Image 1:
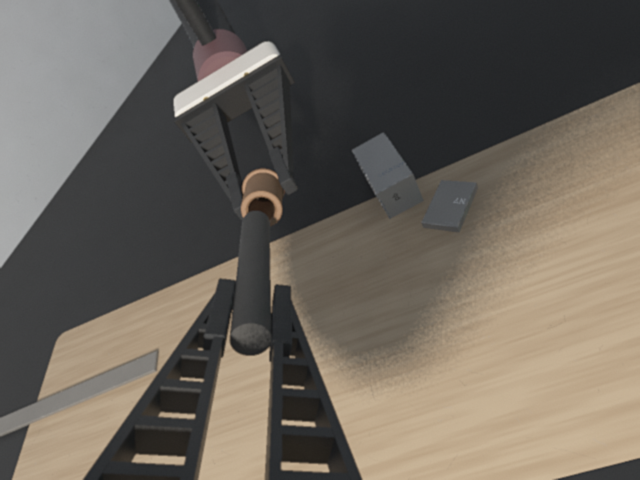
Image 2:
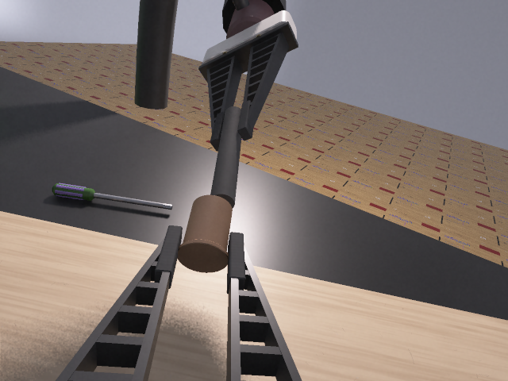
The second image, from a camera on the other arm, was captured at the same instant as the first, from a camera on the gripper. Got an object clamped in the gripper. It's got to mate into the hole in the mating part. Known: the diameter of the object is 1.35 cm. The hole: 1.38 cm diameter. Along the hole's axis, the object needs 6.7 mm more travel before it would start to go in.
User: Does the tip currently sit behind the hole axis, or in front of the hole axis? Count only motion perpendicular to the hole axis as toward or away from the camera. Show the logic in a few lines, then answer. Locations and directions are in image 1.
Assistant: Image 1: tip at x=256, y=223, hole at x=261, y=210
Image 2: tip at x=221, y=203, hole at x=212, y=208
Let g be the gap along the axis, d the offset away from image 1's camera, and s the offset to the right in image 1
s ≈ -2.0 mm
In image 1 it looks 6.7 mm out along the axis: 0.41 g + 0.91 d + 0.01 s = 6.7
In image 2 it looks 3.6 mm out along the axis: 0.75 g - 0.51 d - 0.42 s = 3.6
Solving: g = 6.7 mm, d = 4.4 mm
=> Behind
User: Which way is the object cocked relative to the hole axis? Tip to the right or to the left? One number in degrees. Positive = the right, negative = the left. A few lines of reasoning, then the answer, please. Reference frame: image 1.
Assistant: Tip at x=256, y=223
50 mm back along its center line: x=253, y=278
If it were straight, that would be at x=249, y=277
The difference has a component of 4.1 px to the right
At about 2.56 px/mm, that's 4.1 / 2.56 = 1.6 mm
Its tail end leans asin(1.6 / 50) = 2° that way, so its tip points to the left
=> -2
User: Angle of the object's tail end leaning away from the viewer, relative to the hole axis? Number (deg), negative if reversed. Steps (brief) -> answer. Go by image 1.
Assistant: If it were straight, the object would be seen about 26° from end-on
It's seen about 26° from end-on
Its tail end leans 26 - 26 = 0°
=> 0
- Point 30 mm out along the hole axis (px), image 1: x=258, y=237
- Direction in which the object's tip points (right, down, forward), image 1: [-0.11, -0.47, 0.88]
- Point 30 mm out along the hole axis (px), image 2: x=220, y=169
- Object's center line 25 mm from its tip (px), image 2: x=226, y=172
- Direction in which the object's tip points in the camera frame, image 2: [-0.04, 0.69, -0.72]
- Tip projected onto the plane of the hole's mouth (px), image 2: x=220, y=212
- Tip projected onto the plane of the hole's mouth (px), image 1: x=256, y=217
